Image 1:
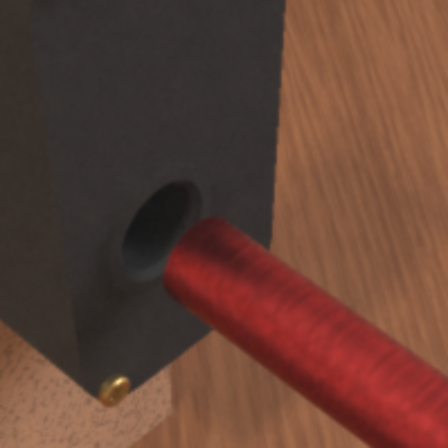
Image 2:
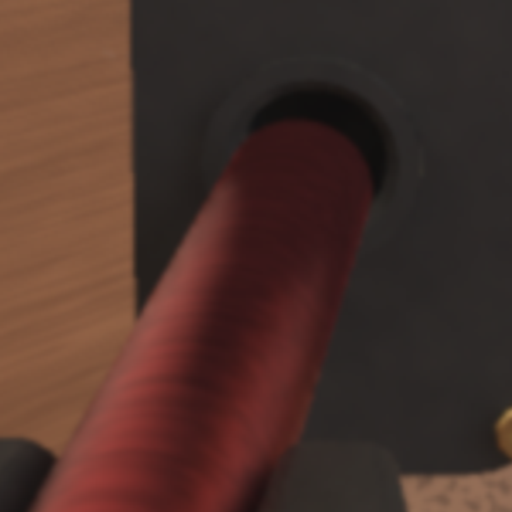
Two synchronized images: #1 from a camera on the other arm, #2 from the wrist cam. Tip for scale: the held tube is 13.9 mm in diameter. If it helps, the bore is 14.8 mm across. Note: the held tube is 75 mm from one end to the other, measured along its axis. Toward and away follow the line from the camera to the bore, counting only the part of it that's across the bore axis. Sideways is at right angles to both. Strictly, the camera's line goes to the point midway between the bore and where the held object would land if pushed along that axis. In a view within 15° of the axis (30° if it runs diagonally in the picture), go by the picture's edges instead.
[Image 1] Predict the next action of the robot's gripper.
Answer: It's lined up and straight, so push it straight in.
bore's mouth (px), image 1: (162, 232)
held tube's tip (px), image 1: (196, 258)
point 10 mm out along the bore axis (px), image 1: (208, 265)
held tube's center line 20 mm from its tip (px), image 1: (295, 329)
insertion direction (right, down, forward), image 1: [-0.71, -0.59, 0.39]
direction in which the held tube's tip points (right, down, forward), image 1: [-0.71, -0.59, 0.39]
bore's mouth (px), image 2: (311, 164)
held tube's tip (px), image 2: (298, 190)
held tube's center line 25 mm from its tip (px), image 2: (251, 297)
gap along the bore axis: 7.6 mm
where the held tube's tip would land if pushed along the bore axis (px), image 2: (309, 164)
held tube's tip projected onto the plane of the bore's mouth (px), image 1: (161, 232)
